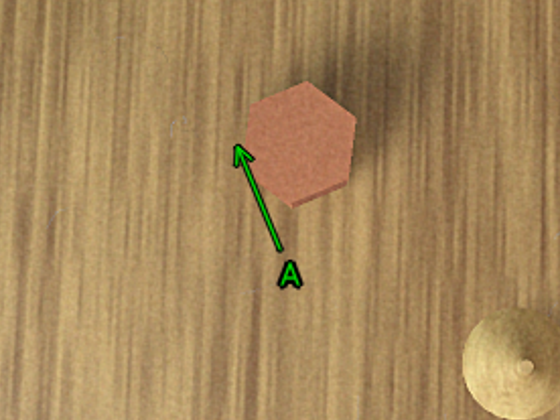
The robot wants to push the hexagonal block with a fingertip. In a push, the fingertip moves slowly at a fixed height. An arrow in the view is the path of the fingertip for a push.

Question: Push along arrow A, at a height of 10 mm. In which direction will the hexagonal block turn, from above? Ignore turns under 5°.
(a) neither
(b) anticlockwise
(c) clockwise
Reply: c
